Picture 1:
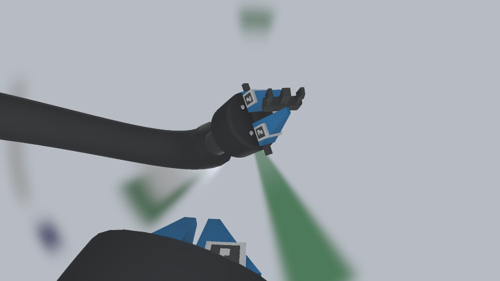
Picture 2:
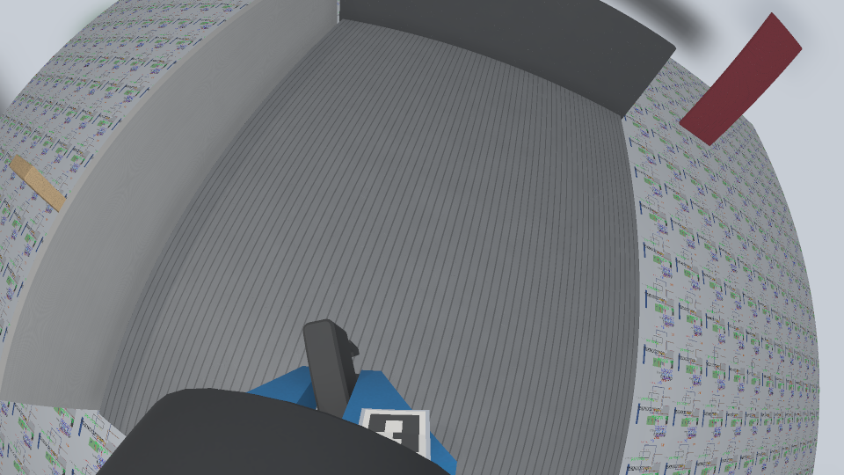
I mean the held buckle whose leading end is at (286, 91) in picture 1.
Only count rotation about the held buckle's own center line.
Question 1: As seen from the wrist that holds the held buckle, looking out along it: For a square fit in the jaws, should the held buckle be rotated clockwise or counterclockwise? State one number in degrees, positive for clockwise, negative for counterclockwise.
14
